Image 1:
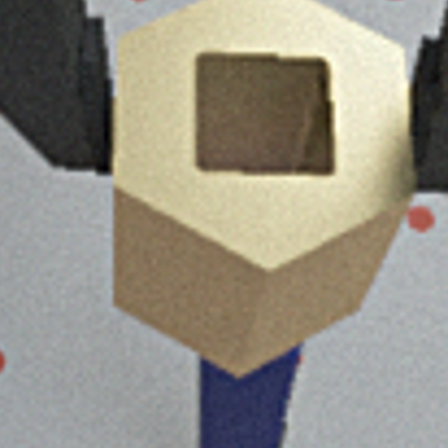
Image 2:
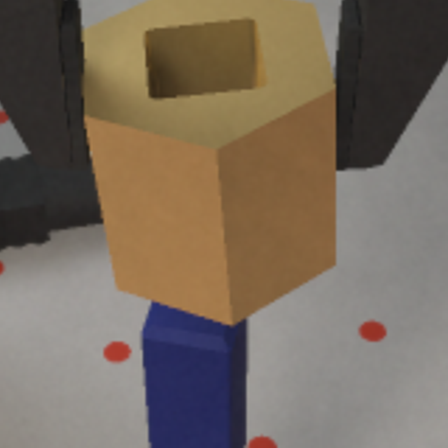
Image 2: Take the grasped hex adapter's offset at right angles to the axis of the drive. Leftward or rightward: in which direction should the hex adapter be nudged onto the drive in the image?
Leftward
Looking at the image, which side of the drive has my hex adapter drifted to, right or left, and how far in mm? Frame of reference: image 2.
Right, 3.4 mm
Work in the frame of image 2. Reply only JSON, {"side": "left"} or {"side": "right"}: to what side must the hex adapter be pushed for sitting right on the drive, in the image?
{"side": "left"}
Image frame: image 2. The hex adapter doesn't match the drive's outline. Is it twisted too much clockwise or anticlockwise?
anticlockwise
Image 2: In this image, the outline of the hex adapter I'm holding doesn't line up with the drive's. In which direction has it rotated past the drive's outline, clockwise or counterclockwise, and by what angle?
Counterclockwise, 17°.
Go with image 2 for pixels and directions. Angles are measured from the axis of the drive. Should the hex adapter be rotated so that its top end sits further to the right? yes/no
yes
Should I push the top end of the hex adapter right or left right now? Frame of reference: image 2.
Right
